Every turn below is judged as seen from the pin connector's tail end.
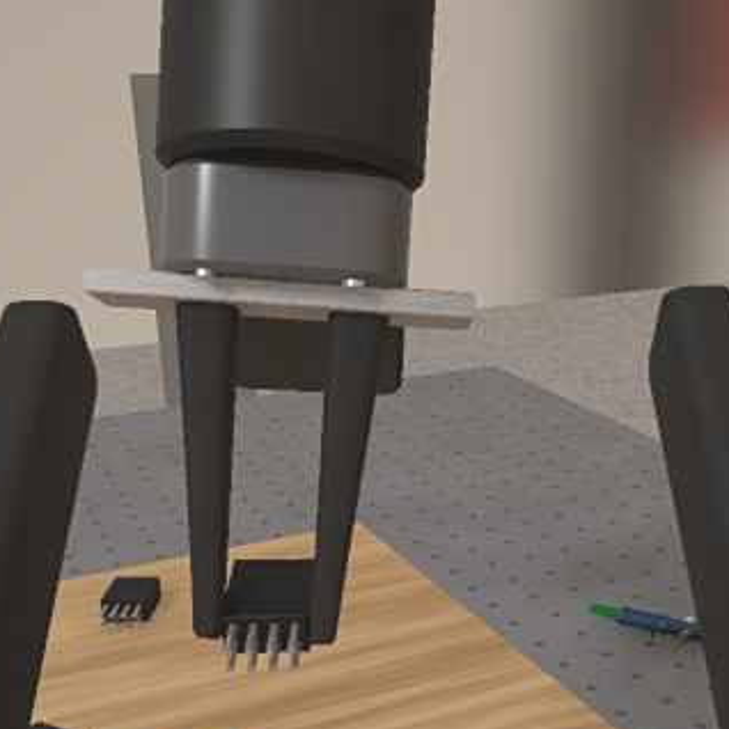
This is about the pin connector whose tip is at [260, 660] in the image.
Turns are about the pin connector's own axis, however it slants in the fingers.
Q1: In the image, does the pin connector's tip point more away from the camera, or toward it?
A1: toward

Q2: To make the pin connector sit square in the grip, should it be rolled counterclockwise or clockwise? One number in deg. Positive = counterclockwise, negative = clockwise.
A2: +5

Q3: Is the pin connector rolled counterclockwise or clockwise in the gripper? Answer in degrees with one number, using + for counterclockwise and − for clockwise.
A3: -5
